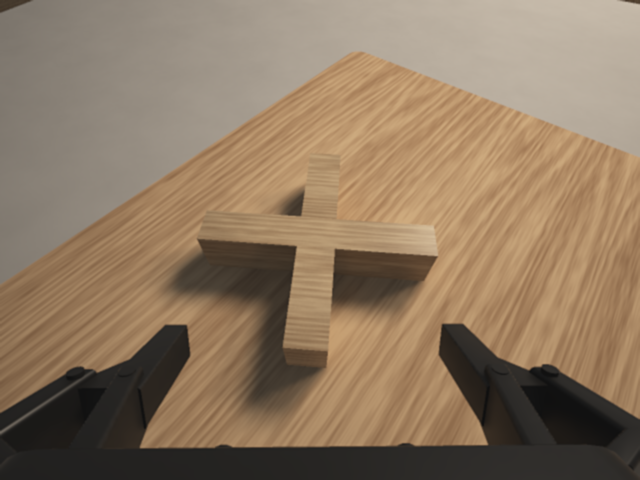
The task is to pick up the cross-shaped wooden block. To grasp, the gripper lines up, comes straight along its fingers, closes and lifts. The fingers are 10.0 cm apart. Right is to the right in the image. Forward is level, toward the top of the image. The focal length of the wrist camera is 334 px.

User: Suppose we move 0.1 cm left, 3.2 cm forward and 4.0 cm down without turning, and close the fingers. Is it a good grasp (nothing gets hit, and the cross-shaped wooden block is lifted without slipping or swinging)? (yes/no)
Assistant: no
